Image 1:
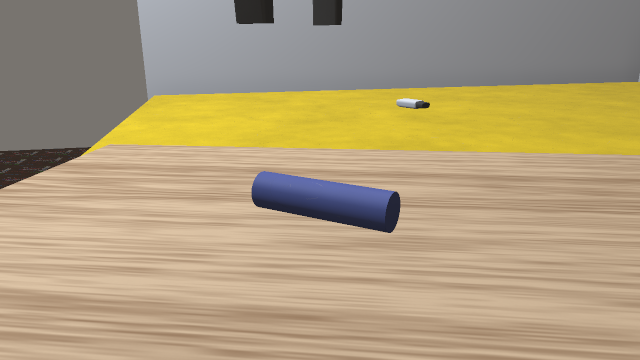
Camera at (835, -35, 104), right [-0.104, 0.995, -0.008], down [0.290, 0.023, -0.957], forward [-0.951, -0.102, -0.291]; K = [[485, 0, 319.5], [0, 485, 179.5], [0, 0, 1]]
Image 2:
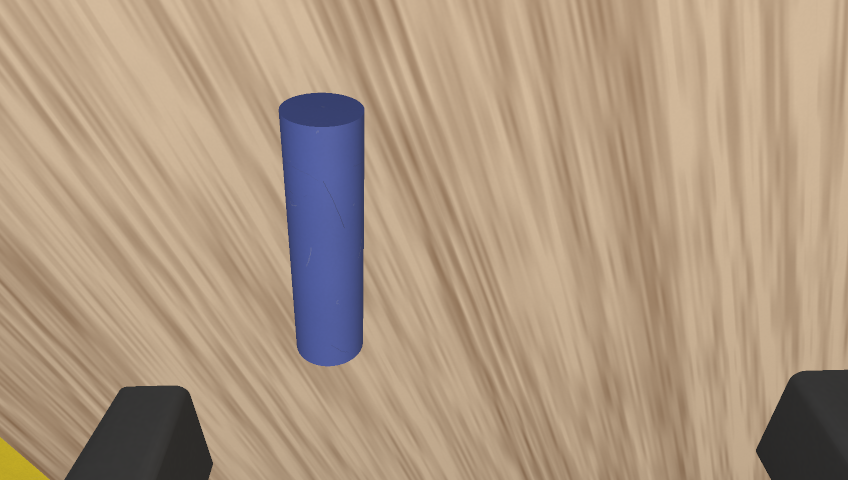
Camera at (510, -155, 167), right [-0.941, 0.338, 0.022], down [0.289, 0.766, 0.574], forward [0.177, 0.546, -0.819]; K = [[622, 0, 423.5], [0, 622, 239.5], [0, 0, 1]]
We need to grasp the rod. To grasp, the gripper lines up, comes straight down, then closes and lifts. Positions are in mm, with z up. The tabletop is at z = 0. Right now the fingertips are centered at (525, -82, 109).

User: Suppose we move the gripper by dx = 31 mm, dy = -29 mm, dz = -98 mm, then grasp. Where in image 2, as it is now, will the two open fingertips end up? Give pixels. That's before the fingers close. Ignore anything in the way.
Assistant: (138, 77) and (460, 71)

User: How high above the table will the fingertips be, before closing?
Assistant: 10 mm

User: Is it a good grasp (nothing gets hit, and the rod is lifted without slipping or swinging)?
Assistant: No.

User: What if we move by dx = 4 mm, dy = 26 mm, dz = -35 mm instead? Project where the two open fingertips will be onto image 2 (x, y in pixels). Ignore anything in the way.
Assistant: (295, 372) and (679, 363)

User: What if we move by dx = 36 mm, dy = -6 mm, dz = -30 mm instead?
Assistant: (58, 323) and (496, 314)

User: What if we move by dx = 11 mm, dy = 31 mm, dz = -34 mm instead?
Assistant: (274, 397) and (649, 388)

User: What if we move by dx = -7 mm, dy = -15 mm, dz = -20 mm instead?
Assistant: (223, 255) and (753, 244)
